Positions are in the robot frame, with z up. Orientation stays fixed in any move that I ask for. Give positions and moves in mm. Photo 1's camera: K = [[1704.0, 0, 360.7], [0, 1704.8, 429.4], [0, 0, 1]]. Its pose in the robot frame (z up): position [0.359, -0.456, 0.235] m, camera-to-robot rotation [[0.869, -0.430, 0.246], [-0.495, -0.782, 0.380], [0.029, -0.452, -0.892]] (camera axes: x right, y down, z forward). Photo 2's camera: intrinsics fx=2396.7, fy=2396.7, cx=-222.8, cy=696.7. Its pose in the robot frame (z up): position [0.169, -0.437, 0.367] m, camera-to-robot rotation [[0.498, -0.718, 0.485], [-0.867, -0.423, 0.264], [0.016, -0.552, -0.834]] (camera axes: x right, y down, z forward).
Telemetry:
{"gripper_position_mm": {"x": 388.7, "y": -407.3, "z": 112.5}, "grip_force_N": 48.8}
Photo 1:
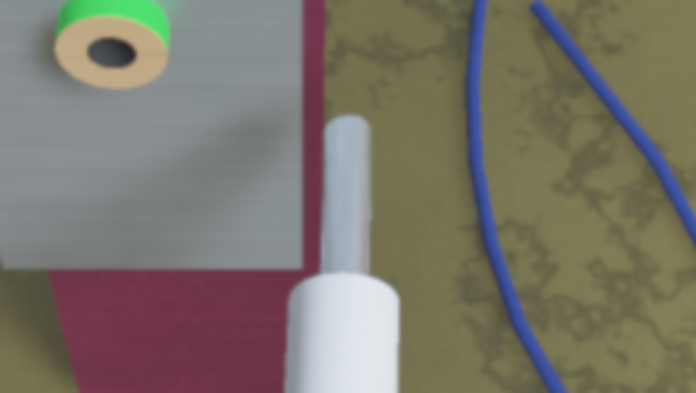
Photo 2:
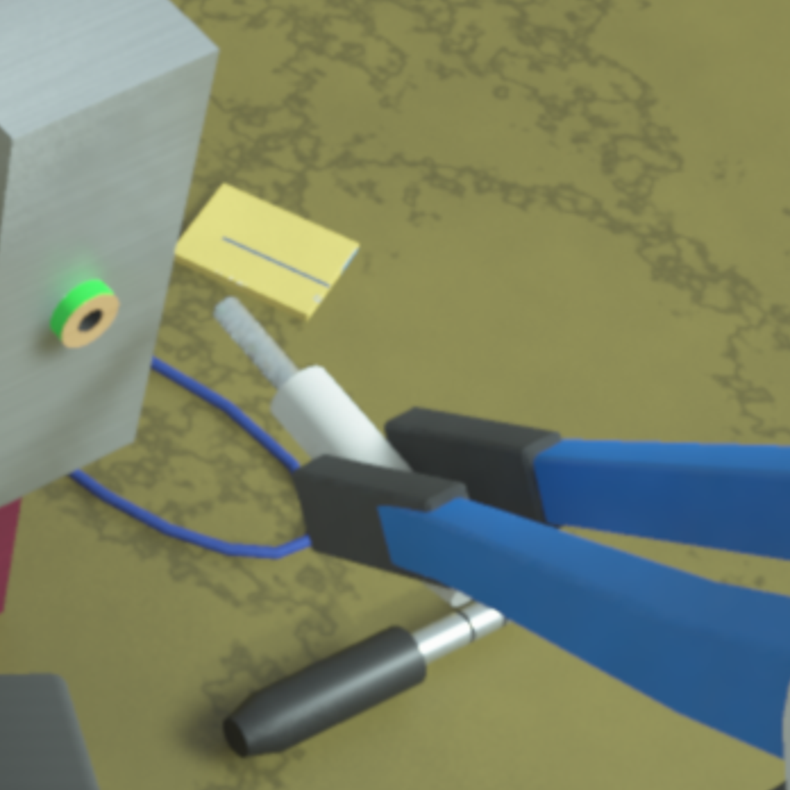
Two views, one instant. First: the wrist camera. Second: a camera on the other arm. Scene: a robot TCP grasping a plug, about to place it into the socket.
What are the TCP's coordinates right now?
{"x": 388.7, "y": -407.3, "z": 112.5}
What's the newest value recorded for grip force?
48.8 N
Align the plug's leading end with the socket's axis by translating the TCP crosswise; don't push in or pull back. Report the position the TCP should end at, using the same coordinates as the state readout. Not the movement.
{"x": 370.7, "y": -397.5, "z": 116.4}
